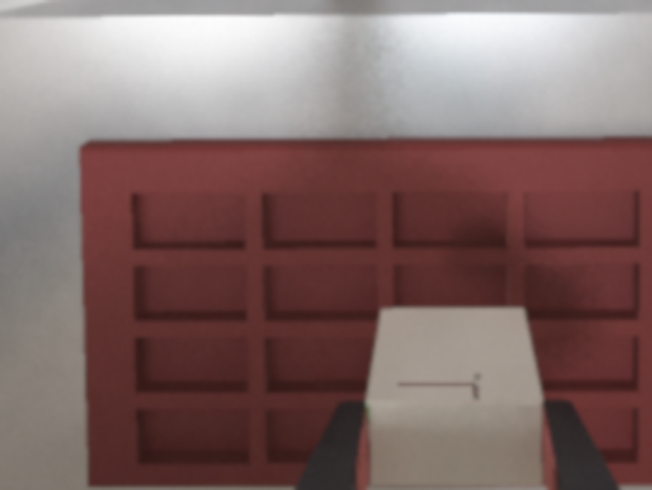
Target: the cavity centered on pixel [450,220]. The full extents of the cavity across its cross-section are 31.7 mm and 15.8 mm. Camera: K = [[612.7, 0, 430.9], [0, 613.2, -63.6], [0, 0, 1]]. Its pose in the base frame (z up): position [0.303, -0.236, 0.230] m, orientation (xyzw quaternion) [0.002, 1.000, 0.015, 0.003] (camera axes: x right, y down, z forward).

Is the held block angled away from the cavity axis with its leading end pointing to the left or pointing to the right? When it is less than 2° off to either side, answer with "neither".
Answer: neither
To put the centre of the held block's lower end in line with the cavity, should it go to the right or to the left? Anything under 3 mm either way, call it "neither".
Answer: neither
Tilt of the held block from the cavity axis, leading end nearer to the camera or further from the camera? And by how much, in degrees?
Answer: 1° further
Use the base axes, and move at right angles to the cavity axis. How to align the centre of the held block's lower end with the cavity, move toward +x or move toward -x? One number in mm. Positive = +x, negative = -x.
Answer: -0.3
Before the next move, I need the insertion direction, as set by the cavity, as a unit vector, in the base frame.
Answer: [0.00, 0.00, -1.00]
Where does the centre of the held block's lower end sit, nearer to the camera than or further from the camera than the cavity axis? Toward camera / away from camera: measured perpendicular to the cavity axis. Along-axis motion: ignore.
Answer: Further
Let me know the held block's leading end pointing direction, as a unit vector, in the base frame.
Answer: [-0.01, 0.02, -1.00]
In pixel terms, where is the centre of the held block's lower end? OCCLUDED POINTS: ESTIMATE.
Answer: (453, 340)
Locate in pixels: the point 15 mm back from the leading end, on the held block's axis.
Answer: (454, 392)
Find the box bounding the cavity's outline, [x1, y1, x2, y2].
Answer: [392, 191, 508, 248]
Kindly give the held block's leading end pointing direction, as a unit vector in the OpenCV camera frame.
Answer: [0.02, -0.01, 1.00]
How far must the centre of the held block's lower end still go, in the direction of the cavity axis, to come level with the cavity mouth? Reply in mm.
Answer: 34.3 mm
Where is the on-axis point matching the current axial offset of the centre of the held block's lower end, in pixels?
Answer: (454, 297)
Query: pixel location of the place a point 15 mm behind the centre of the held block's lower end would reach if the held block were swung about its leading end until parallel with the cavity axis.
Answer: (455, 393)
